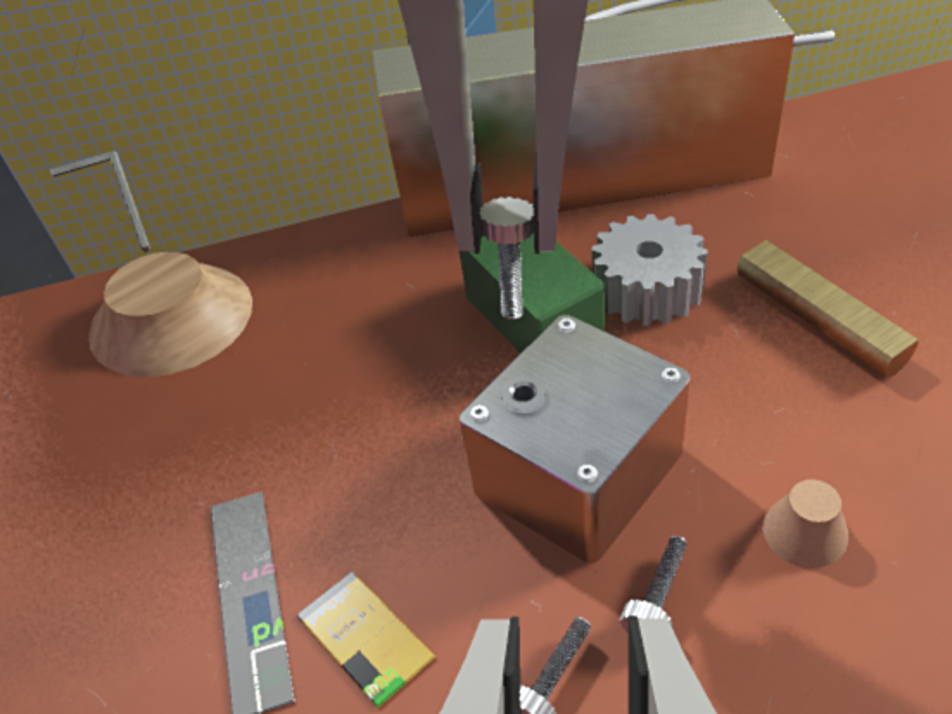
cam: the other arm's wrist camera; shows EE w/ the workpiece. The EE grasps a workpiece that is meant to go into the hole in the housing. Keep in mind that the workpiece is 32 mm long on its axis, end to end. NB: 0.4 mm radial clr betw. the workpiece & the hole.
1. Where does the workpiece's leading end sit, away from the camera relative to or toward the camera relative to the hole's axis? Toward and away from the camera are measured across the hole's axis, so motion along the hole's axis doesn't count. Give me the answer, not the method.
Away
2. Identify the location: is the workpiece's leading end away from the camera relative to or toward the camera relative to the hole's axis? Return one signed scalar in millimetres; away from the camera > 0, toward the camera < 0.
+1
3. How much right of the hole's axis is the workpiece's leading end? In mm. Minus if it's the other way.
-1
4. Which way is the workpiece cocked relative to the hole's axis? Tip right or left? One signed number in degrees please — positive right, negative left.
-3
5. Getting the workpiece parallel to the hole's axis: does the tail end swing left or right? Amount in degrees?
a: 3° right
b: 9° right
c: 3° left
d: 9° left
c
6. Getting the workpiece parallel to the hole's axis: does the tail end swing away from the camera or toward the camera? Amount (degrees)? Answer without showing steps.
Toward, 7°
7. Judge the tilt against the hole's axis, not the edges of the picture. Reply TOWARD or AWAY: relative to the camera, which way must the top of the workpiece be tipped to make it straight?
TOWARD
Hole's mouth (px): [523, 391]
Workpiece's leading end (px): [512, 313]
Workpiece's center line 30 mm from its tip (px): [507, 219]
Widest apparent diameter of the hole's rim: 22 px
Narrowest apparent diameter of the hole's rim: 16 px
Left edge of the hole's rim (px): [512, 392]
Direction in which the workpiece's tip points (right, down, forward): [0.00, 0.73, 0.68]
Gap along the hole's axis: 32 mm
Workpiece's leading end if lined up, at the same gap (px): [515, 316]
